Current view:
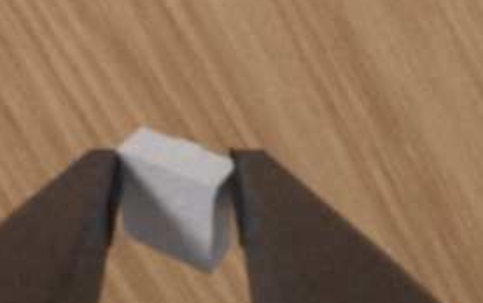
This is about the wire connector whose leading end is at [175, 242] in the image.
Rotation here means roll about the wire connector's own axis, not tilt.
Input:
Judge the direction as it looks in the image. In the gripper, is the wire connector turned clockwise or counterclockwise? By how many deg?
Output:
31 degrees clockwise
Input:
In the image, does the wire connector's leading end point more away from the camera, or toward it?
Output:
away
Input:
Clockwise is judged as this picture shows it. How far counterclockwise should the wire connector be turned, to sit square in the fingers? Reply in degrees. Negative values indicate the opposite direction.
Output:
31
